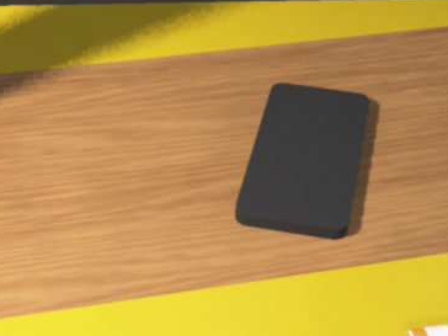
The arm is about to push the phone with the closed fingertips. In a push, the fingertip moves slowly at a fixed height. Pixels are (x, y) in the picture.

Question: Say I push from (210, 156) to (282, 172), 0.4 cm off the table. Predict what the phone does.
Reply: It slides, and turns counterclockwise by about 20° (seen from above).
